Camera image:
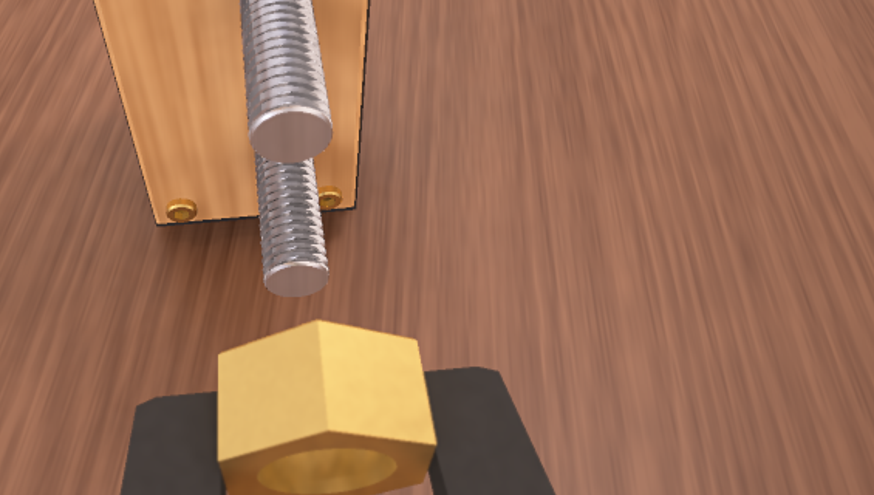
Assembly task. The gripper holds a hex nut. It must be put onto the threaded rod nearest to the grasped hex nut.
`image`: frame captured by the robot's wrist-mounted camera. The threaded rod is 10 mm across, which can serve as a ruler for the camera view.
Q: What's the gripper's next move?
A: Shift the hex nut 4 mm to the far side. Then push it straight on.
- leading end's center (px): x=317, y=368
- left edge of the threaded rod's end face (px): x=250, y=143
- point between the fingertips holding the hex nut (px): x=318, y=393
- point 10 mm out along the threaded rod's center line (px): x=299, y=209
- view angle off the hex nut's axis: 66.5°
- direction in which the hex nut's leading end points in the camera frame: [-0.07, -0.75, 0.66]
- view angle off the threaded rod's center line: 49.5°
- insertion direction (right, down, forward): [-0.09, -0.75, 0.66]
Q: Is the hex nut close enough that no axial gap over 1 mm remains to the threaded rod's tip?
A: no
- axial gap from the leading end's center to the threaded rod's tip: 29 mm
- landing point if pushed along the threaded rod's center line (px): x=288, y=117
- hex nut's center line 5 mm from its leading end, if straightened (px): x=324, y=427
